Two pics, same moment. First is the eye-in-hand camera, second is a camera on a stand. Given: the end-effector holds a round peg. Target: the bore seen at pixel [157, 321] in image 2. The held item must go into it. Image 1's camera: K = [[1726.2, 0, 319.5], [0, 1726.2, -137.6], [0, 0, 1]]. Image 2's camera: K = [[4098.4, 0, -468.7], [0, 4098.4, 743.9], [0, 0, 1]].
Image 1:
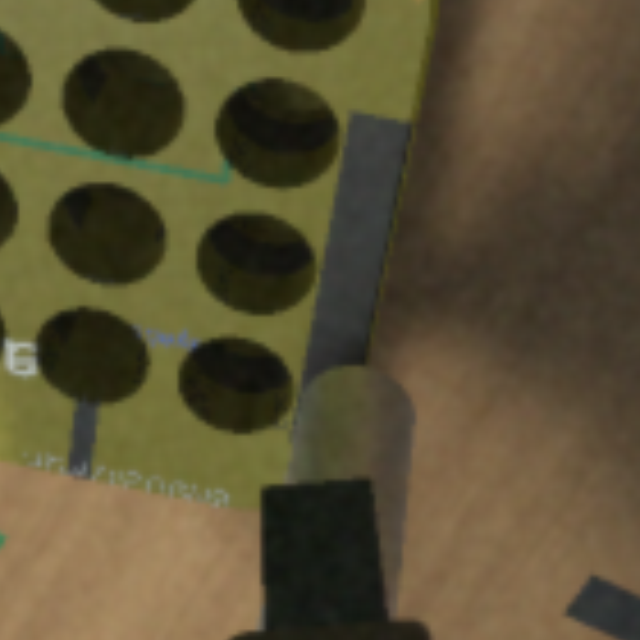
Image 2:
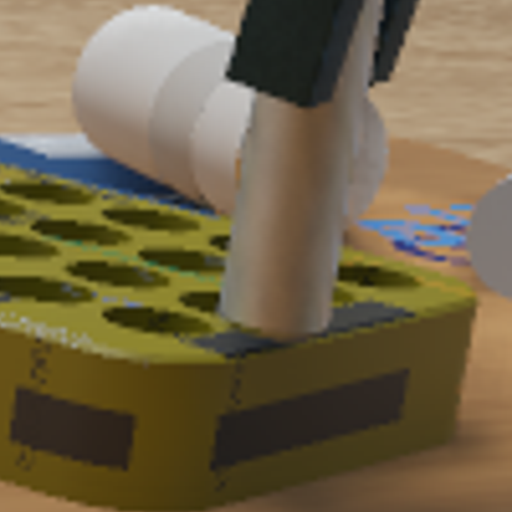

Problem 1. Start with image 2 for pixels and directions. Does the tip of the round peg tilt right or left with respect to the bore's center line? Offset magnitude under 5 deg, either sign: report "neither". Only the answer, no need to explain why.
neither
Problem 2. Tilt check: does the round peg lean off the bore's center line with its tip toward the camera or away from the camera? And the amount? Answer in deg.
0 deg
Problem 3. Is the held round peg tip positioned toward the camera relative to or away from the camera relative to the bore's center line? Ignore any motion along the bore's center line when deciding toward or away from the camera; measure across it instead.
toward
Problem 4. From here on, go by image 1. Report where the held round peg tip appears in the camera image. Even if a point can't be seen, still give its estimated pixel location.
(358, 406)
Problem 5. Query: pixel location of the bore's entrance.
(235, 385)
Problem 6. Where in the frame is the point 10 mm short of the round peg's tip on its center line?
(348, 474)
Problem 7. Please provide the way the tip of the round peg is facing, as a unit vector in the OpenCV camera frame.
[0.11, -0.37, 0.92]
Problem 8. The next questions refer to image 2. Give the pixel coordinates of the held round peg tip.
(271, 328)
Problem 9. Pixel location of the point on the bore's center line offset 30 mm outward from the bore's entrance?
(200, 51)
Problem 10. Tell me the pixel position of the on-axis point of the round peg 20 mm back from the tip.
(301, 147)
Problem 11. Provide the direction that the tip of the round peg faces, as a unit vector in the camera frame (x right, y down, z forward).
[-0.10, 0.94, 0.33]
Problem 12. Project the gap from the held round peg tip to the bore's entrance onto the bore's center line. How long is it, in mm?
2 mm
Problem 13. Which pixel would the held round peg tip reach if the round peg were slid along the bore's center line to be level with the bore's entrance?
(268, 346)
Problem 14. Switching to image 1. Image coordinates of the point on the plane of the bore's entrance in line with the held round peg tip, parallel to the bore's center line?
(360, 393)
